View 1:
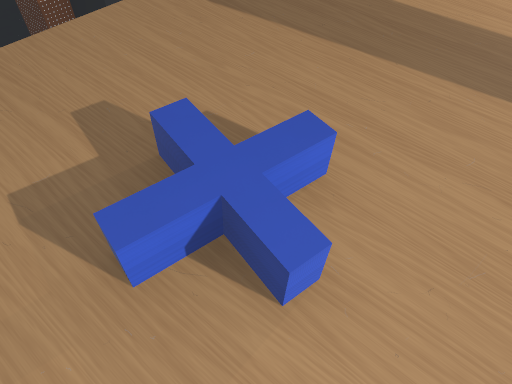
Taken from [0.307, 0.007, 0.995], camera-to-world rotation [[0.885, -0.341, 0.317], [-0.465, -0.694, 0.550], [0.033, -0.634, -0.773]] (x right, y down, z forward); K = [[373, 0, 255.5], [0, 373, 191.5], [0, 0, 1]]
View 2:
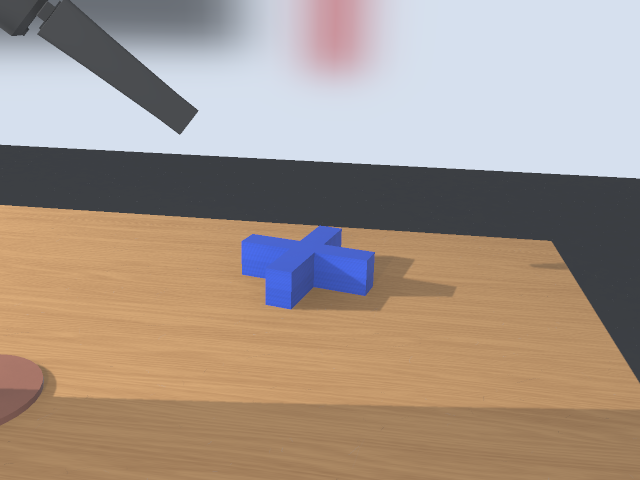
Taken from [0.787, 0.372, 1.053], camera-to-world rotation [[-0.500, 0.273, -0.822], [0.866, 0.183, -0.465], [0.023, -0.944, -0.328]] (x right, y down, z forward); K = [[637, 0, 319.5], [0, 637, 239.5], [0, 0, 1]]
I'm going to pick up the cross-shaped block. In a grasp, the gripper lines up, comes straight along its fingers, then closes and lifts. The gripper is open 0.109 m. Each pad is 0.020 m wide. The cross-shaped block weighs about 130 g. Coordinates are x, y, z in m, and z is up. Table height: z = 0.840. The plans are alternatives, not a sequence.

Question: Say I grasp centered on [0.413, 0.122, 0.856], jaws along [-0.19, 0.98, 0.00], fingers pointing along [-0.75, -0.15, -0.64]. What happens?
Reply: It's held firmly, and lifts cleanly.

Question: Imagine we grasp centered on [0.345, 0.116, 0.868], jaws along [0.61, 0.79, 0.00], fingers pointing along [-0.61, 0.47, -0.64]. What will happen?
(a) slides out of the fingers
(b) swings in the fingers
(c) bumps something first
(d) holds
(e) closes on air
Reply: a

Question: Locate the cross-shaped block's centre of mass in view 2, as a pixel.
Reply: [306, 263]

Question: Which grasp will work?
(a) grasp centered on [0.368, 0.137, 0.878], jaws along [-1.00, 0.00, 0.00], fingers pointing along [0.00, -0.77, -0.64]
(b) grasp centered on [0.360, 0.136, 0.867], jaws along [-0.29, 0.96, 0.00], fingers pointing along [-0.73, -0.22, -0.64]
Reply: (b)
